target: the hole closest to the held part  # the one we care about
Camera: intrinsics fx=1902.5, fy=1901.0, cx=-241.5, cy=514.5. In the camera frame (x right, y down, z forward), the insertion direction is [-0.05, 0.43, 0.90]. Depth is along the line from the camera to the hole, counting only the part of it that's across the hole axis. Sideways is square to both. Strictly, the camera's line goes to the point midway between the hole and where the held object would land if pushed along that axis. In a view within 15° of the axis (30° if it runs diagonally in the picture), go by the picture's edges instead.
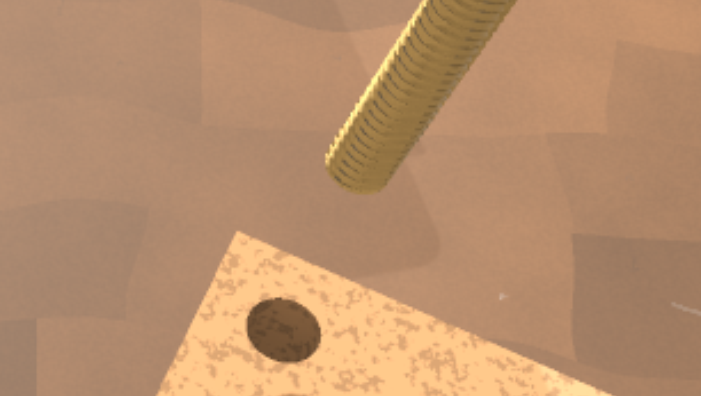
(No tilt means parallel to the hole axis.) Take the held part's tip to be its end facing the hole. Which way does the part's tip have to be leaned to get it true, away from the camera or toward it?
Away
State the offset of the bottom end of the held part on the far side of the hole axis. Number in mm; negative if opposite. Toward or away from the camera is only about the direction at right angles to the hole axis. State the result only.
6.2
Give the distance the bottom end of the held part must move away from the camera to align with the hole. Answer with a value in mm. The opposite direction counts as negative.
-6.2
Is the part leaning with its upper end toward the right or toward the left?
Its upper end is leaning toward the right.
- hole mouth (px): (283, 330)
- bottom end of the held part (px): (356, 168)
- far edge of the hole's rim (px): (298, 303)
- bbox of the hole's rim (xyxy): [245, 298, 321, 362]
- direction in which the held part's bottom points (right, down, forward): [-0.13, 0.45, 0.88]
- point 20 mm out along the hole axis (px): (334, 240)
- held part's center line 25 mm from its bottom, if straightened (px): (436, 23)
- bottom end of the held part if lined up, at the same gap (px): (349, 213)
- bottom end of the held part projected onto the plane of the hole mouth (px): (290, 288)
